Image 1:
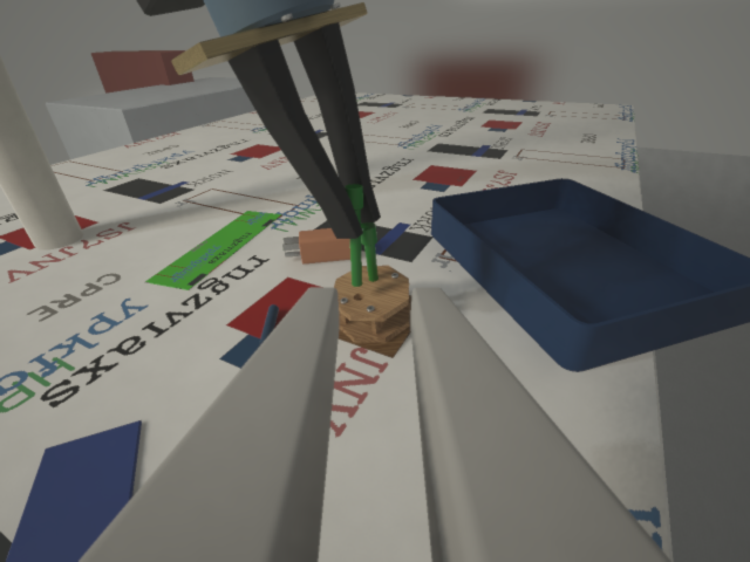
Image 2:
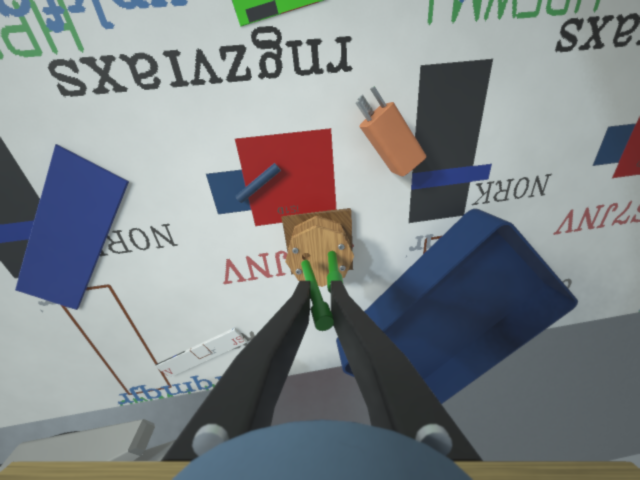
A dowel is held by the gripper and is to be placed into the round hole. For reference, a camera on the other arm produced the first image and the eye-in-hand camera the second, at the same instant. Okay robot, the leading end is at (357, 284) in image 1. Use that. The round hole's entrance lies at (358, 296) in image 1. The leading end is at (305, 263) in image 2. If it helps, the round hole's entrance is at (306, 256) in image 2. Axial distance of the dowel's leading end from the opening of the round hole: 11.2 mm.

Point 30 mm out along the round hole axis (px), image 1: (353, 261)
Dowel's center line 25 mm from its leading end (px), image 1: (355, 249)
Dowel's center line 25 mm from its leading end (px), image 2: (311, 281)
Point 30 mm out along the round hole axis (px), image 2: (304, 278)
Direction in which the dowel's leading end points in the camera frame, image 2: [-0.21, -0.39, 0.90]
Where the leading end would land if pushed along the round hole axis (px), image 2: (306, 256)
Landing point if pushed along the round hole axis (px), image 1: (359, 296)
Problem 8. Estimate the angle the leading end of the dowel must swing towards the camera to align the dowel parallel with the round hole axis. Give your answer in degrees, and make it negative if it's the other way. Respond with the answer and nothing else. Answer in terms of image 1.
-10
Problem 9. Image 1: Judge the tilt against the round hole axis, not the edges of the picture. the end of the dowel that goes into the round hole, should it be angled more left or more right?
right
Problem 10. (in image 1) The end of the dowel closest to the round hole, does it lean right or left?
It leans left.
